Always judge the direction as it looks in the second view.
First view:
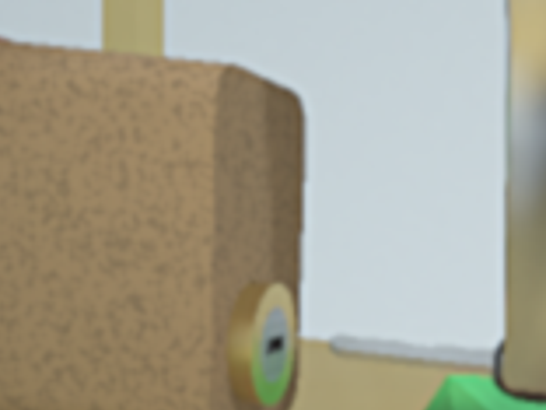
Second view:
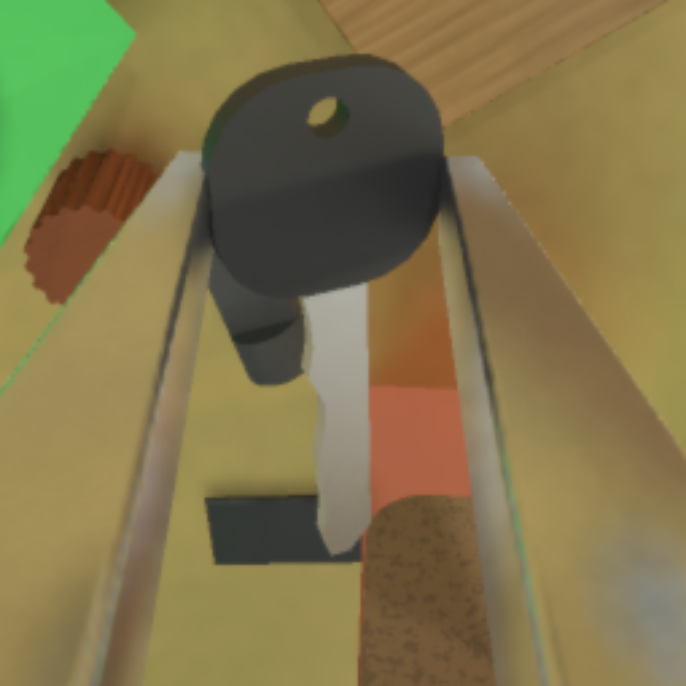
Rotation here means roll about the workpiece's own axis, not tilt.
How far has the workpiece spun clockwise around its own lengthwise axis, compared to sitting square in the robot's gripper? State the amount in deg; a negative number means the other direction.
-21.2

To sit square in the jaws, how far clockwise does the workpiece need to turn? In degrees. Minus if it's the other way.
21.2
